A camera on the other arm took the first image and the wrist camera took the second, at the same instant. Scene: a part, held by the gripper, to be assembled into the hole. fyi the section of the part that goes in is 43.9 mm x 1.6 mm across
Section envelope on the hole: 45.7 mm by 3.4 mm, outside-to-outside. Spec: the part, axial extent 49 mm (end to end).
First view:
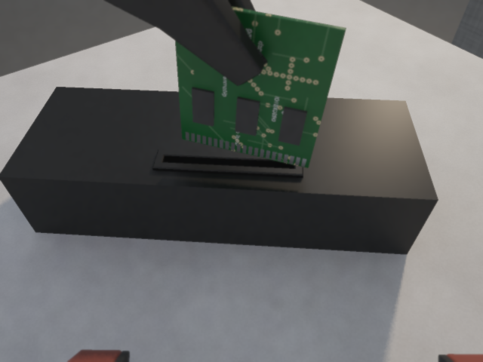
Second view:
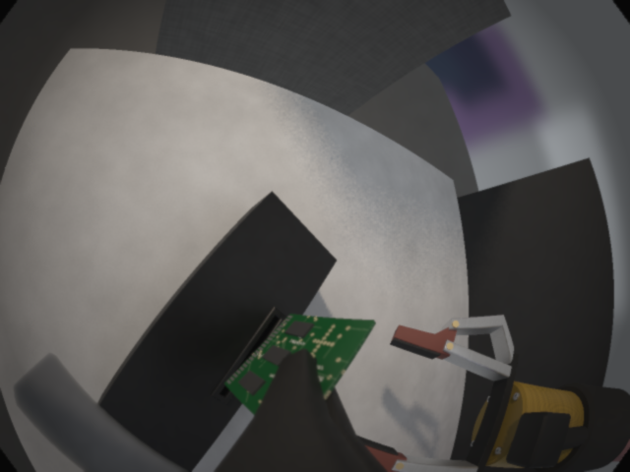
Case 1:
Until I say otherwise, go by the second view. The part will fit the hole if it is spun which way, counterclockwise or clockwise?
counterclockwise

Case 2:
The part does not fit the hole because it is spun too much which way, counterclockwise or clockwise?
clockwise

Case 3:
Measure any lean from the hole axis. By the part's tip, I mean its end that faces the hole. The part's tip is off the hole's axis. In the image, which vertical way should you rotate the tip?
Up

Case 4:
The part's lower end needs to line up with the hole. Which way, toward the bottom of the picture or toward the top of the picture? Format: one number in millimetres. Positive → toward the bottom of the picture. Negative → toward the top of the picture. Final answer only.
4.7

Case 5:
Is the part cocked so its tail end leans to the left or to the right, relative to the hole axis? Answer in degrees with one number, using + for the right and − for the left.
3

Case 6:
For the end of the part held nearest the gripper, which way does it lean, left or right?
right

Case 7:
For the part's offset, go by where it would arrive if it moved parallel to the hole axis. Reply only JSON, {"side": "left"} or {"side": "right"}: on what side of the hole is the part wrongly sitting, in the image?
{"side": "right"}

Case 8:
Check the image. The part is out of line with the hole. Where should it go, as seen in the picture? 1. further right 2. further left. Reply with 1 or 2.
2
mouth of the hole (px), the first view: (228, 161)
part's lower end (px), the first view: (244, 152)
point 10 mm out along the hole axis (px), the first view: (227, 139)
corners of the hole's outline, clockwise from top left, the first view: (164, 154), (294, 161), (294, 168), (162, 161)
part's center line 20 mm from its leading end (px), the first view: (248, 105)
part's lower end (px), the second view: (259, 349)
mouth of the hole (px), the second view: (250, 357)
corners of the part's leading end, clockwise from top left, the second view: (289, 314), (291, 316), (227, 385), (224, 382)
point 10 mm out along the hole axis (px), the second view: (258, 363)
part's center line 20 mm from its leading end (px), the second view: (282, 359)
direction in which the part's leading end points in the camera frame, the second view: [-0.61, 0.21, 0.76]
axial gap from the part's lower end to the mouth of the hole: 4.2 mm
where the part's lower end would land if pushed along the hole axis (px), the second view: (256, 346)
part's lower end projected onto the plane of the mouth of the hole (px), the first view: (244, 160)

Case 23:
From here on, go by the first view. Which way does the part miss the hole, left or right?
right

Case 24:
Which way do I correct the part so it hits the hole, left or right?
left
